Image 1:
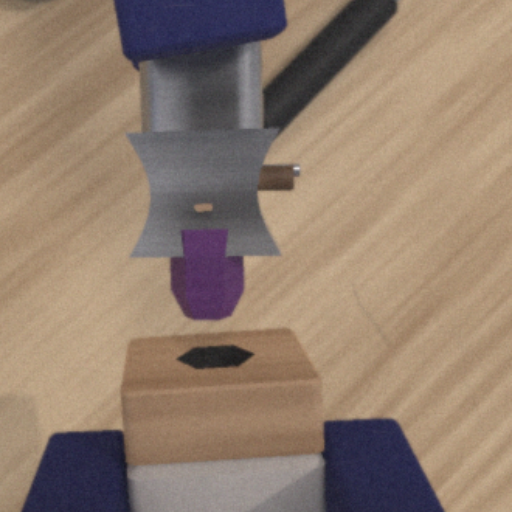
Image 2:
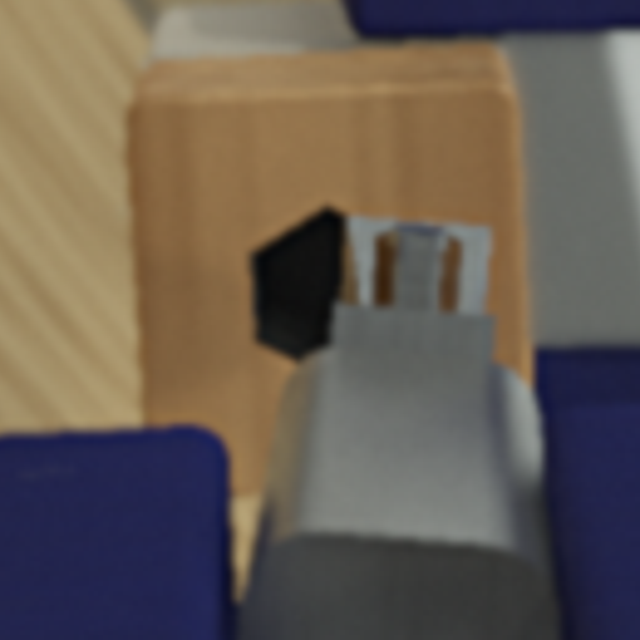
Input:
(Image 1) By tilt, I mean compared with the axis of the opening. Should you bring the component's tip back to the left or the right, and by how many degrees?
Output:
The right, 2.0°

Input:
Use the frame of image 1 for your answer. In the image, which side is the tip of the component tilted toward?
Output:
Left

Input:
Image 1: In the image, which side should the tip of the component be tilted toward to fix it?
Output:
Right

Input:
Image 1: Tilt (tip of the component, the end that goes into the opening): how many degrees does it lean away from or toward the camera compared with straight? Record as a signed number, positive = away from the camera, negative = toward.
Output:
-2.5°

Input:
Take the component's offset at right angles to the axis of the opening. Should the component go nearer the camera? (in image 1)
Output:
No

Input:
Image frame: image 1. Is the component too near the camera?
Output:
Yes
